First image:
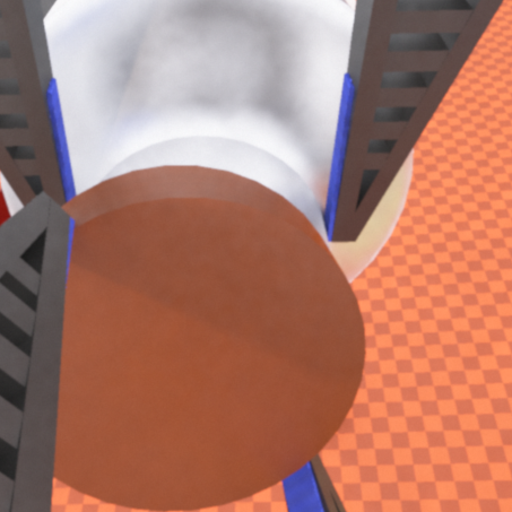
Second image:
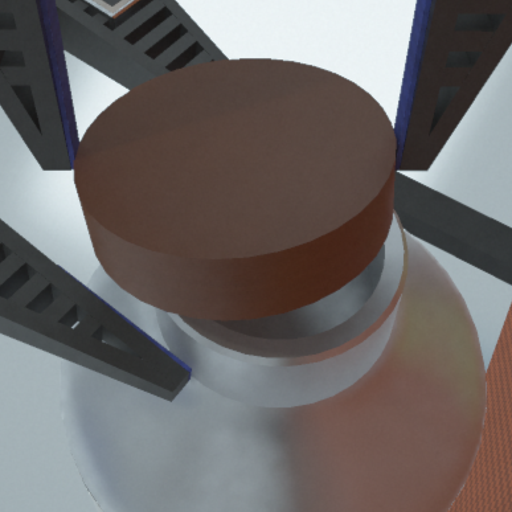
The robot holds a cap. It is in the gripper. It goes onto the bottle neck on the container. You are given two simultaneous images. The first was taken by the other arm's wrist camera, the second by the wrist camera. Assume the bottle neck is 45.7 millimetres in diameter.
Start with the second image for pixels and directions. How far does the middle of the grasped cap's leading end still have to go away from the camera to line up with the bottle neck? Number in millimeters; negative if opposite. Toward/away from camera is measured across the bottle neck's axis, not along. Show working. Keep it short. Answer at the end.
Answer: The second image: leading end at [240, 202], bottle neck at [277, 241]
The first image: leading end at [177, 321], bottle neck at [201, 303]
Let g be the gap along the axis, d the offset away from the second image's camera, and s the offset to the right in the second image
s ≈ -6.4 mm
In the second image it looks 6.0 mm out along the axis: 0.56 g + 0.83 d + 0.03 s = 6.0
In the first image it looks 2.8 mm out along the axis: 0.65 g - 0.45 d + 0.61 s = 2.8
Solving: g = 10.6 mm, d = 0.3 mm
Answer: -0.3

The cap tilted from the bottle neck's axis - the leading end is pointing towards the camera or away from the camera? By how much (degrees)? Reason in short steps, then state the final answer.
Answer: Leading end at [240, 202]
10 mm back along its center line: [234, 155]
If it were straight, that would be at [239, 164]
The difference has a component of 9.4 px away from the camera
At about 4.9 px/mm, that's 9.4 / 4.9 = 1.9 mm
Its back end leans asin(1.9 / 10) = 11° that way, so its leading end points towards the camera
Answer: Towards, 11 deg

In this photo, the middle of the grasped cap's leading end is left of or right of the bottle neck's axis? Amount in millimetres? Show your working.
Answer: Leading end at [240, 202], bottle neck at [277, 241]
Gap along the axis ≈ 10.5 mm
Pushed straight on, it lands at [240, 239]
Its miss has a component of 36.5 px left
Scale that way ≈ 5.72 px/mm
Offset = 36.5 / 5.72 = 6.4 mm
Answer: Left, 6.4 mm
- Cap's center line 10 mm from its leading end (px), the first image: [181, 360]
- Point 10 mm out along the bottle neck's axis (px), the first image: [200, 345]
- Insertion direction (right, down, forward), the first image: [0.02, -0.56, 0.83]
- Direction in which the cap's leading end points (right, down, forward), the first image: [-0.09, -0.39, 0.91]
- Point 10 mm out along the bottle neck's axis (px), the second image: [278, 207]
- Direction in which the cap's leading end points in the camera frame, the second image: [0.09, 0.78, 0.62]
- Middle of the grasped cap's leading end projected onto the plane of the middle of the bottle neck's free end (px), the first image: [180, 277]

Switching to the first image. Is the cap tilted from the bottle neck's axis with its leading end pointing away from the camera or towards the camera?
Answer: Away

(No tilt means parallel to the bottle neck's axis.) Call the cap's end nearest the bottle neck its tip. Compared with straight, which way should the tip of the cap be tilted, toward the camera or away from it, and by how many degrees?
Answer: Toward the camera, 11°

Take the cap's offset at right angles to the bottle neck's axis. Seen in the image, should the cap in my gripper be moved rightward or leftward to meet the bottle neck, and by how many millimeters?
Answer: Rightward, 3.6 mm

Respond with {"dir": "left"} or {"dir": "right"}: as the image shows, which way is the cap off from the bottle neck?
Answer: {"dir": "left"}
